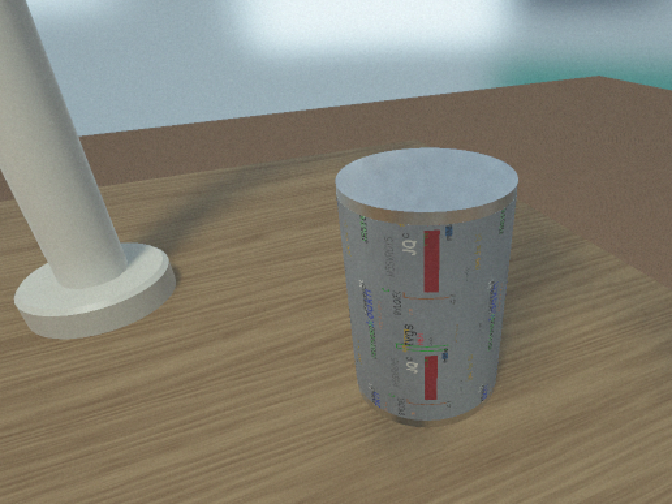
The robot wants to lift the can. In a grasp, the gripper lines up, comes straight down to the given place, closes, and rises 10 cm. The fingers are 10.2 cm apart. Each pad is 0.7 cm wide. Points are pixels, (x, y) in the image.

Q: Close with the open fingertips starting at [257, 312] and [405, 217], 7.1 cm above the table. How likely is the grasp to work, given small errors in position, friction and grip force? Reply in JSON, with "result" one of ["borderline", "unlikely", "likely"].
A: {"result": "unlikely"}
